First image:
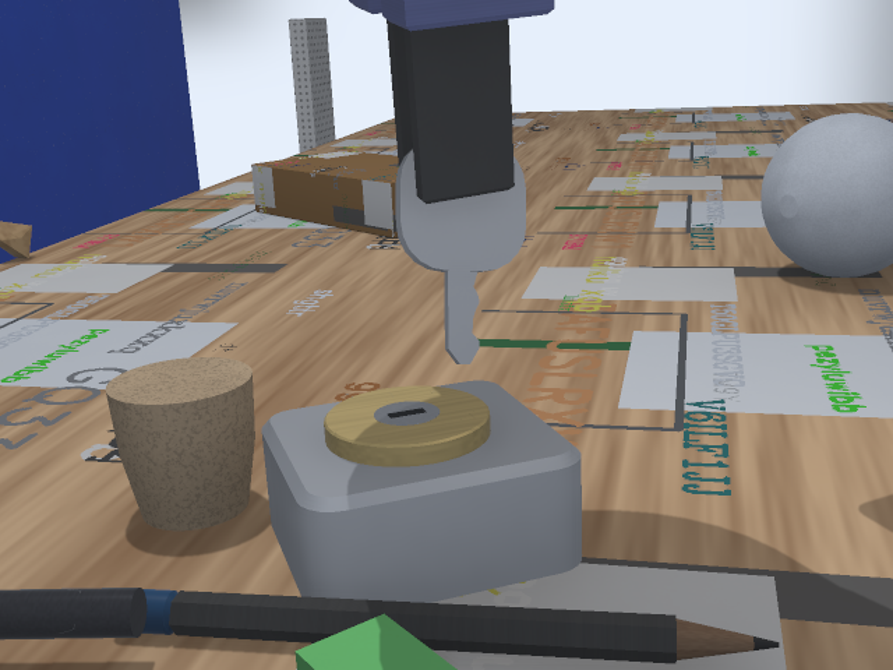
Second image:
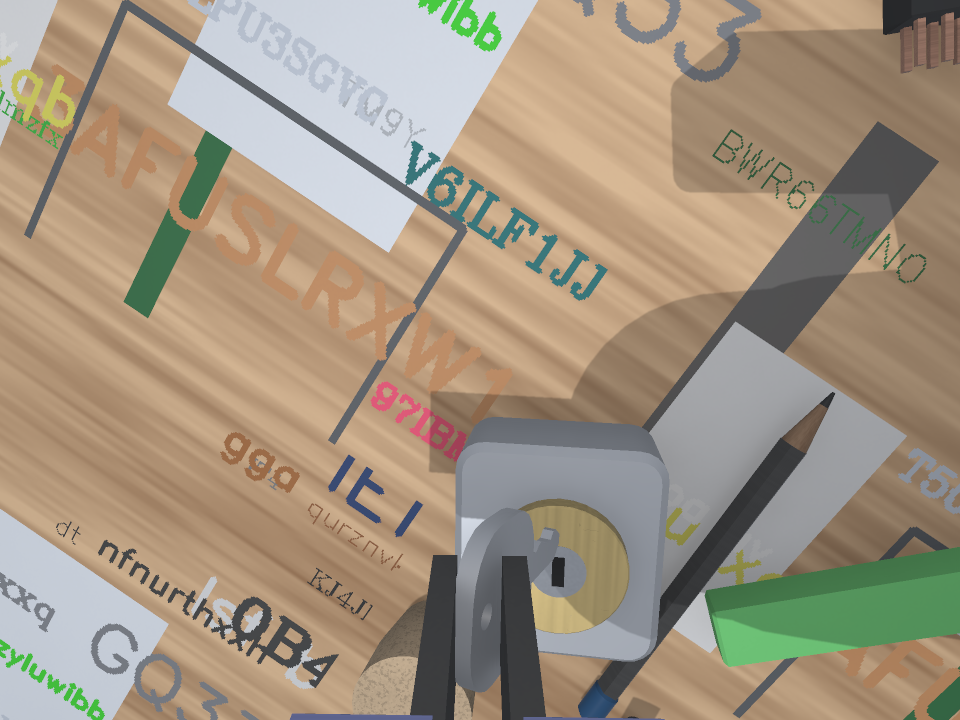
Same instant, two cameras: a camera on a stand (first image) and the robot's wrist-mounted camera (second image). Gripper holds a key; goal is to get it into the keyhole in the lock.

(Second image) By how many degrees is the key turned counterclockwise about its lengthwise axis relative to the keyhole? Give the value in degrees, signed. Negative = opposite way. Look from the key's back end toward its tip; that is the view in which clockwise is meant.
0

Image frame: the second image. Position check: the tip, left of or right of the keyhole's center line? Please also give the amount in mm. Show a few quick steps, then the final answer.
Tip at [554, 537], keyhole at [558, 572]
Gap along the axis ≈ 7.6 mm
Pushed straight in, it lands at [554, 521]
Its miss has a component of 5.1 px left
Scale that way ≈ 4.48 px/mm
Offset = 5.1 / 4.48 = 1.1 mm
=> left, 1.1 mm

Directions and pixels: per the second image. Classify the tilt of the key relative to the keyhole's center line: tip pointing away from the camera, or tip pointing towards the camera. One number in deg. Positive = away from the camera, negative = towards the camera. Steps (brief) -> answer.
Tip at [554, 537]
30 mm back along its center line: [499, 591]
If it were straight, that would be at [550, 625]
The difference has a component of 22.9 px towards the camera
At about 5.5 px/mm, that's 22.9 / 5.5 = 4.2 mm
Its back end leans asin(4.2 / 30) = 8° that way, so its tip points away from the camera
=> 8

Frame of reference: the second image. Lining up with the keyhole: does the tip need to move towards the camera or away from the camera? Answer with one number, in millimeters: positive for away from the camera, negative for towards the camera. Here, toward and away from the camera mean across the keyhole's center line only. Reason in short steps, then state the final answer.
The second image: tip at [554, 537], keyhole at [558, 572]
The first image: tip at [463, 364], keyhole at [406, 413]
Let g be the gap along the axis, d the offset away from the second image's camera, and s the offset to the right in the second image
s ≈ -1.1 mm
In the second image it looks -6.9 mm out along the axis: 0.5 g + 0.86 d + 0.01 s = -6.9
In the first image it looks 8.7 mm out along the axis: 0.93 g - 0.1 d - 0.34 s = 8.7
Solving: g = 7.6 mm, d = -12.4 mm
=> 12.4

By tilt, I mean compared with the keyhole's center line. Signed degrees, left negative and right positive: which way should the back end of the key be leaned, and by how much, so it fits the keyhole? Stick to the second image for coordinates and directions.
+17°
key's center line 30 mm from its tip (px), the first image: [461, 210]
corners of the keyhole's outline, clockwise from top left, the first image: [386, 413], [422, 407], [427, 412], [390, 418]
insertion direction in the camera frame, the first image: [0.05, 0.96, 0.29]
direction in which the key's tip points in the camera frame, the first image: [0.01, 1.00, -0.03]
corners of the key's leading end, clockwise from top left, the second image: [549, 531], [559, 533], [558, 543], [548, 540]
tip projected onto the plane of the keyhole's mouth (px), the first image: [464, 401]
